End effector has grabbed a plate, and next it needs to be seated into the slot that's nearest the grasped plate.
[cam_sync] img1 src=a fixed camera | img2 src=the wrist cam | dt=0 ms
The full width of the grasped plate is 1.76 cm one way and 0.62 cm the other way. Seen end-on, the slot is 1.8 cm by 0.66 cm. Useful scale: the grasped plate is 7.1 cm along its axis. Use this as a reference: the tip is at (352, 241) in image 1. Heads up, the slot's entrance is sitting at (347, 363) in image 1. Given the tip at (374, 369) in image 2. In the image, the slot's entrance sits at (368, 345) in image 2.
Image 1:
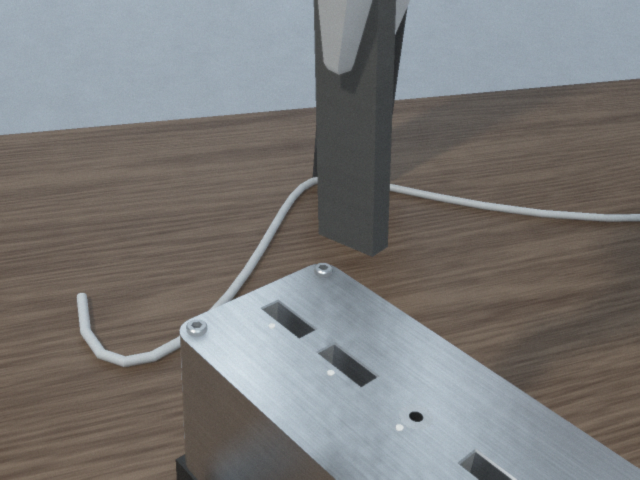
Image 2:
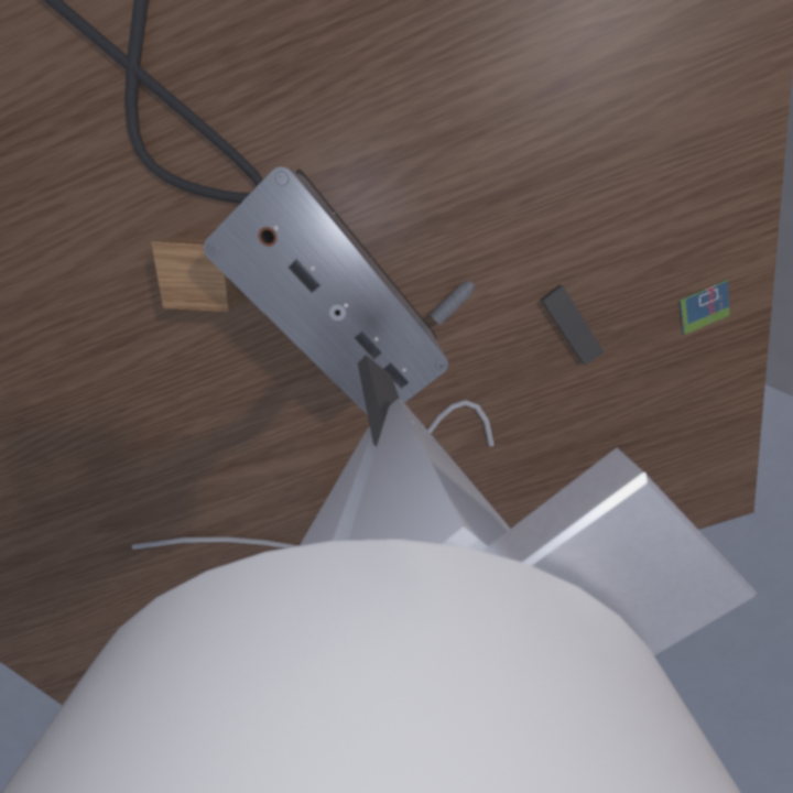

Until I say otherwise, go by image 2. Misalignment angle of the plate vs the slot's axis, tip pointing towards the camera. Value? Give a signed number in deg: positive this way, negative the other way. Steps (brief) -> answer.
Tip at (374, 369)
30 mm back along its center line: (382, 397)
If it were straight, that would be at (376, 395)
The difference has a component of 2.3 px away from the camera
At about 2.08 px/mm, that's 2.3 / 2.08 = 1.1 mm
Its tail end leans asin(1.1 / 30) = 2° that way, so its tip points towards the camera
Answer: 2
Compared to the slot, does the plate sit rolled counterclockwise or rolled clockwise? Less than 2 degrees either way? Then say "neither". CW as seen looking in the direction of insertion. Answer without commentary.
counterclockwise
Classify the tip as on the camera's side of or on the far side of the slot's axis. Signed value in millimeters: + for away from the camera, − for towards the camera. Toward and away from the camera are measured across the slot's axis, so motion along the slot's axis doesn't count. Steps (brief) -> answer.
Image 2: tip at (374, 369), slot at (368, 345)
Image 1: tip at (352, 241), slot at (347, 363)
Let g be the gap along the axis, d the offset away from image 2's camera, and s the offset to the right in image 2
s ≈ 2.7 mm
In image 2 it looks 11.7 mm out along the axis: 0.32 g + 0.95 d - 0.02 s = 11.7
In image 1 it looks 30.7 mm out along the axis: 0.75 g + 0.65 d - 0.12 s = 30.7
Solving: g = 43.3 mm, d = -2.2 mm
Answer: -2.2
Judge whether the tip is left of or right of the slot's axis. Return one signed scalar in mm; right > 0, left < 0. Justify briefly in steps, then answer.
Tip at (374, 369), slot at (368, 345)
Gap along the axis ≈ 43.1 mm
Pushed straight in, it lands at (372, 342)
Its miss has a component of 4.5 px right
Scale that way ≈ 1.67 px/mm
Offset = 4.5 / 1.67 = 2.7 mm
Answer: 2.7
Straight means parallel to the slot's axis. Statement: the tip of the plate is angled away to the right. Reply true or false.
false
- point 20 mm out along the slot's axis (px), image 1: (353, 308)
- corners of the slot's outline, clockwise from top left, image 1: (318, 352), (334, 343), (377, 375), (361, 385)
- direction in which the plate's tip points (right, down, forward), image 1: [0.02, 0.86, 0.50]
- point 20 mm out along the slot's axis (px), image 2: (368, 357)
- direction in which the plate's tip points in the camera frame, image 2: [-0.16, -0.46, 0.87]
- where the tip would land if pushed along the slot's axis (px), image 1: (338, 368)
